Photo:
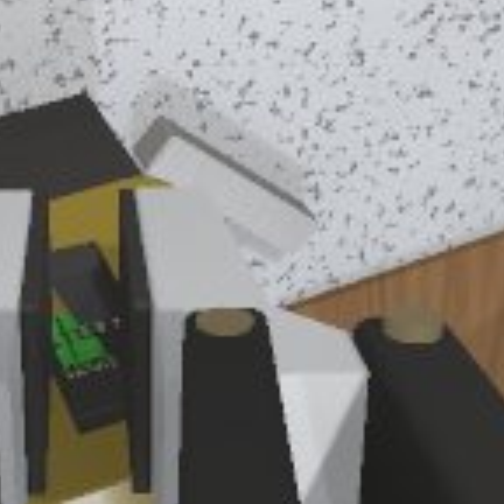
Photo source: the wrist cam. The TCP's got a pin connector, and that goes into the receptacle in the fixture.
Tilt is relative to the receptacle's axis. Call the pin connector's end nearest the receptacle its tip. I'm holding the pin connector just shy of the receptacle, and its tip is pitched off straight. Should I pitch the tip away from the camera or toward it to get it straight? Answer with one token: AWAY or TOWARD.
TOWARD
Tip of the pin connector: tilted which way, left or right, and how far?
9.9° to the right
